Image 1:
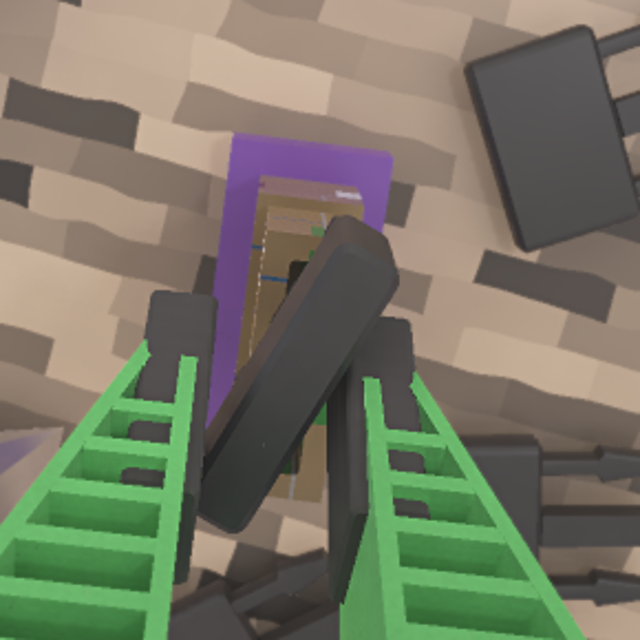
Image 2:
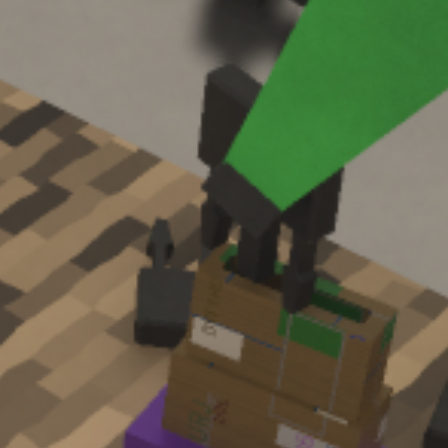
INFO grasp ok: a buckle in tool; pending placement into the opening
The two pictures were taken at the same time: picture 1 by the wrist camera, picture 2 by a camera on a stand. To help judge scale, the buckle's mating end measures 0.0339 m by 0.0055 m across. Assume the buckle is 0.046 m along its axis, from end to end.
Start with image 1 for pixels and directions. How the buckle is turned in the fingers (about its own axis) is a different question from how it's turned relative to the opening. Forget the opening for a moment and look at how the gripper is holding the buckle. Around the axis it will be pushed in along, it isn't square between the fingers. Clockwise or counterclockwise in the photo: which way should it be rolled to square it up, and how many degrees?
counterclockwise, 23 degrees
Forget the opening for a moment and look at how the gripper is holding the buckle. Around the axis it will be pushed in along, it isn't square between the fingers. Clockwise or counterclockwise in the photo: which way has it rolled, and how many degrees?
clockwise, 23 degrees
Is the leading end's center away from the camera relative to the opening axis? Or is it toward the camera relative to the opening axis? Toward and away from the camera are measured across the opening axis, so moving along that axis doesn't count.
toward
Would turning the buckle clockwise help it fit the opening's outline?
No.
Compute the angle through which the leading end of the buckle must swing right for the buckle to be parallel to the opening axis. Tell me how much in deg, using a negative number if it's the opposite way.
-2
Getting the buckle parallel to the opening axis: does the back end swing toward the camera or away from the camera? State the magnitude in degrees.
away, 1 degree
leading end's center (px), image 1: [298, 308]
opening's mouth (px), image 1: [294, 370]
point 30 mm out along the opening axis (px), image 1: [297, 437]
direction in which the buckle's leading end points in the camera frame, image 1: [0.09, -0.20, 0.97]
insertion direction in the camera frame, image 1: [0.05, -0.23, 0.97]
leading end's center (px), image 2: [254, 273]
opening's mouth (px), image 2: [296, 289]
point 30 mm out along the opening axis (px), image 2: [315, 179]
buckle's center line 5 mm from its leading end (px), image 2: [256, 256]
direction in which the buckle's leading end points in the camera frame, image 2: [0.01, 0.81, 0.59]
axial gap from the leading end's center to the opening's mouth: 0.3 mm
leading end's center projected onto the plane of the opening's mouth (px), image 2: [254, 274]
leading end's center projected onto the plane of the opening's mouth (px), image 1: [298, 307]
